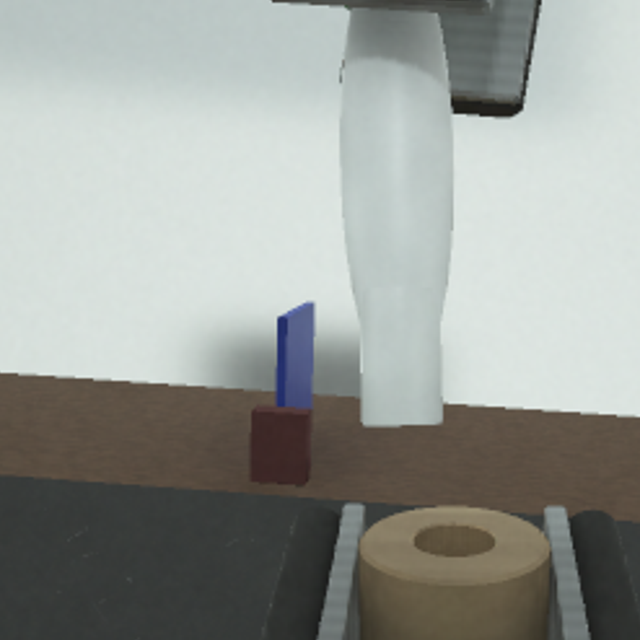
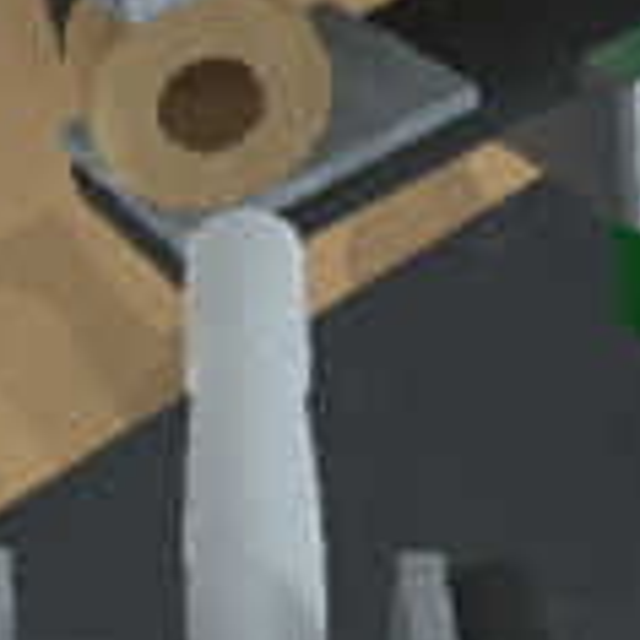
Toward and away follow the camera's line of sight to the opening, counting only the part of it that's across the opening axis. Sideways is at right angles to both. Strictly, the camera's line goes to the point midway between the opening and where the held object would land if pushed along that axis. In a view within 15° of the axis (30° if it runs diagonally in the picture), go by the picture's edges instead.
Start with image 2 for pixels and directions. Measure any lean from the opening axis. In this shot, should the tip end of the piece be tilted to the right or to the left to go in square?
It should be tilted to the left.
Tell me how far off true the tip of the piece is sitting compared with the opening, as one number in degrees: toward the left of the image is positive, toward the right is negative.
-14°
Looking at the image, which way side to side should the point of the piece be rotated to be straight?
Left
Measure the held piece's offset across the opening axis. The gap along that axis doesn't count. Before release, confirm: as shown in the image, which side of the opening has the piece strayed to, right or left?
Left
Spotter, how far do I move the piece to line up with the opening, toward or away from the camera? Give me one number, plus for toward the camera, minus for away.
+4.9 mm
